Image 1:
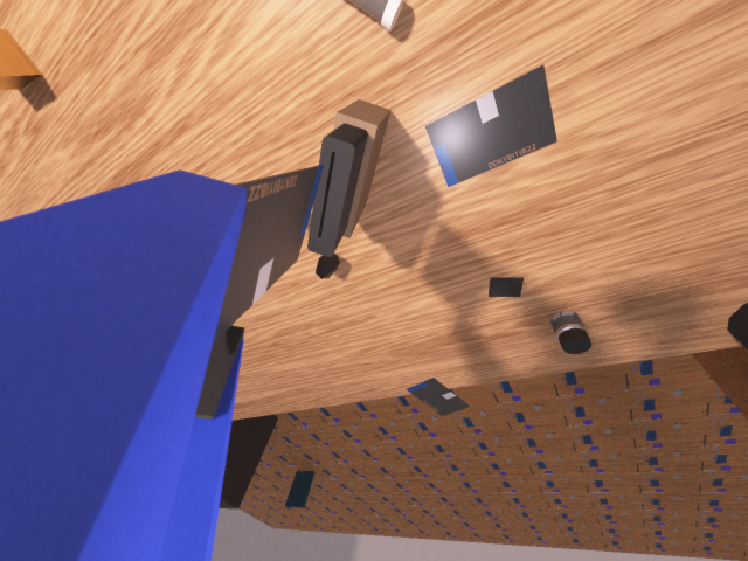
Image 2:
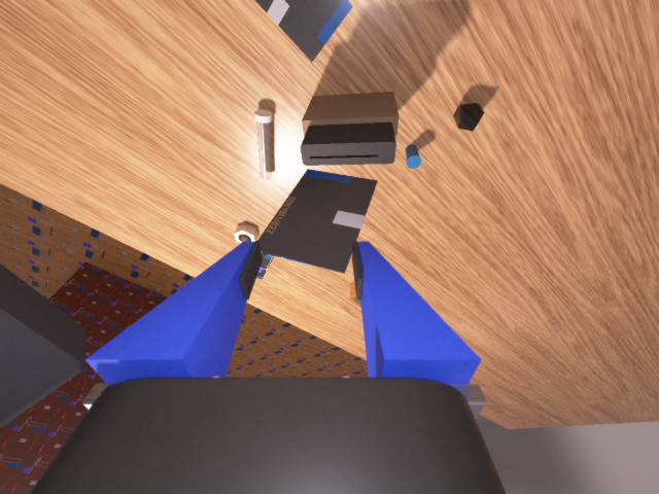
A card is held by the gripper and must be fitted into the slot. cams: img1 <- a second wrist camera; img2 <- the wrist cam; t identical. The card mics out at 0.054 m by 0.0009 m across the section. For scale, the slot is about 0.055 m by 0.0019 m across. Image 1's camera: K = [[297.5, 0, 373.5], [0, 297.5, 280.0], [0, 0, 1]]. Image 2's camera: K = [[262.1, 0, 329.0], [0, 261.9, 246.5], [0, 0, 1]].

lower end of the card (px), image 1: (309, 215)
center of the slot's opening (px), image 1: (325, 198)
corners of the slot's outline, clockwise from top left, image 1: (331, 152), (335, 153), (320, 237), (318, 236)
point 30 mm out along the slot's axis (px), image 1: (308, 221)
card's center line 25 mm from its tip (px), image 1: (291, 227)
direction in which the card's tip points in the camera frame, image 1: [0.13, -0.42, 0.90]
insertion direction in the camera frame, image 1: [0.17, -0.60, 0.78]
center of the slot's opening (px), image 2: (343, 156)
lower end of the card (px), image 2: (341, 174)
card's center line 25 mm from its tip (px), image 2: (331, 194)
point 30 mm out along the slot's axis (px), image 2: (340, 176)
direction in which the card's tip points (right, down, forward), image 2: [0.31, -0.71, 0.63]
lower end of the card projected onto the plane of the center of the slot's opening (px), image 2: (343, 158)
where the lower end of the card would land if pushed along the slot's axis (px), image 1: (323, 198)
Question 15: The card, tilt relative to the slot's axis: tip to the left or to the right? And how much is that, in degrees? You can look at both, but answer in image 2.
12° right
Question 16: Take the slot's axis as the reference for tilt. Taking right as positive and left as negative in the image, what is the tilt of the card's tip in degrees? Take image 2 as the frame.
12°
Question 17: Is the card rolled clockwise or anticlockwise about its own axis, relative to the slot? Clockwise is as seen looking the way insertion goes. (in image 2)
clockwise
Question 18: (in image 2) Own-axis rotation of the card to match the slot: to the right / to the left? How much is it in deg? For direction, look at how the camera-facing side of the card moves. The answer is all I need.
4° left
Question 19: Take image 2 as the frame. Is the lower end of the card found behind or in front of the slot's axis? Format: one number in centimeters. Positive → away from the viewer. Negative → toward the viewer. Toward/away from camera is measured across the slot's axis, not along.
0.2
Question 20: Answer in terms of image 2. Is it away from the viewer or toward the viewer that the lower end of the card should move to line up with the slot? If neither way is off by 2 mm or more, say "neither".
neither
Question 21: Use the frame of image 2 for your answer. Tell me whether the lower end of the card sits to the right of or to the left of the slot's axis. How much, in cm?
0.0 cm
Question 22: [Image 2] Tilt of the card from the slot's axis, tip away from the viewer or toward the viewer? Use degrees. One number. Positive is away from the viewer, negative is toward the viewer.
-3
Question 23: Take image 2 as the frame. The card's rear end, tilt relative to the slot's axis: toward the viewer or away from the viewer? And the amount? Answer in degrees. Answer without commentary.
3° away
